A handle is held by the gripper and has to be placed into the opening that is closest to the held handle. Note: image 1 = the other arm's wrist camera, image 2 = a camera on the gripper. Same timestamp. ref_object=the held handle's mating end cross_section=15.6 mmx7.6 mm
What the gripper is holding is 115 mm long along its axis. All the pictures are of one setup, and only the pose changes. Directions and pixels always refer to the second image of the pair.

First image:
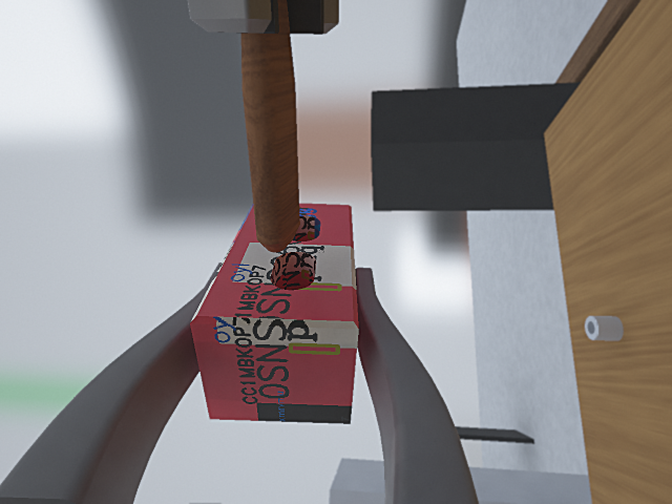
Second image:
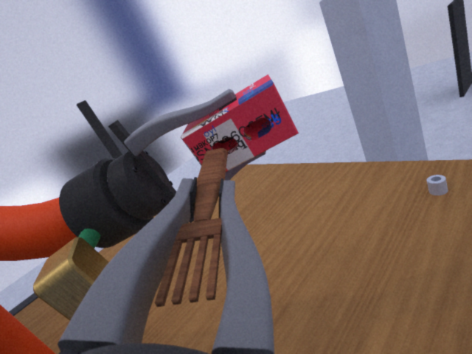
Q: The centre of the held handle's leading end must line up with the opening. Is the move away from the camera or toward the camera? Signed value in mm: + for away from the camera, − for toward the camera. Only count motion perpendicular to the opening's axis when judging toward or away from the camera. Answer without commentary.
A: 0.1
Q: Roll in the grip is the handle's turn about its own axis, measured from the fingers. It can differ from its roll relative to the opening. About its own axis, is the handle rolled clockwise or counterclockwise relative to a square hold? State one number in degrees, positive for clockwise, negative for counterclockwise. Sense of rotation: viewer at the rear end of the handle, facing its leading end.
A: -15
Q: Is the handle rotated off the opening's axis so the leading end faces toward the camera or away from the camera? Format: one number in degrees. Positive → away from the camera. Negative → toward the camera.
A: 1
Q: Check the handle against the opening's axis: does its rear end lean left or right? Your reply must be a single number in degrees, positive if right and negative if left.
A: -1

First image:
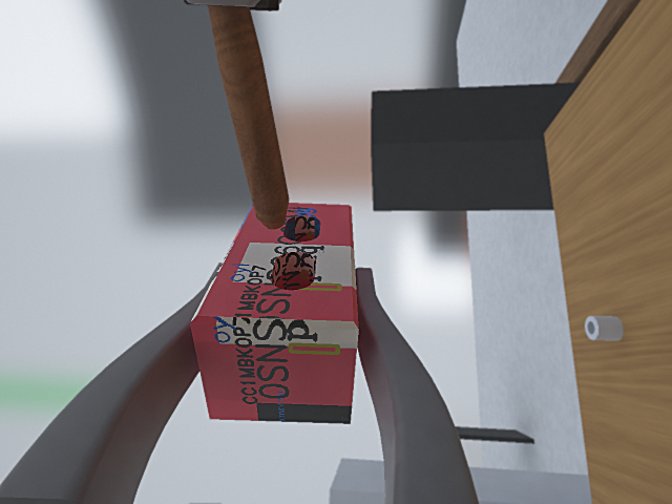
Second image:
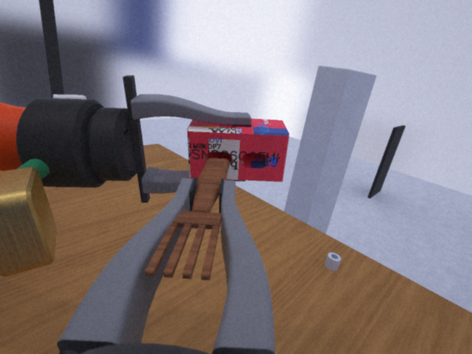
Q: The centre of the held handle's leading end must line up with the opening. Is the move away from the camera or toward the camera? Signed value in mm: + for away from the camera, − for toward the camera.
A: 4.7
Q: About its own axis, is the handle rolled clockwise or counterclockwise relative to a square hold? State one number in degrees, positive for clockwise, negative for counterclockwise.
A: 0
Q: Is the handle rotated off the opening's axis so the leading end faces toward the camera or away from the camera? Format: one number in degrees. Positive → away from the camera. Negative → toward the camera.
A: 8
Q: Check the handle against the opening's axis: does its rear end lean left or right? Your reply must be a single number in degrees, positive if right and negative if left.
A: -3
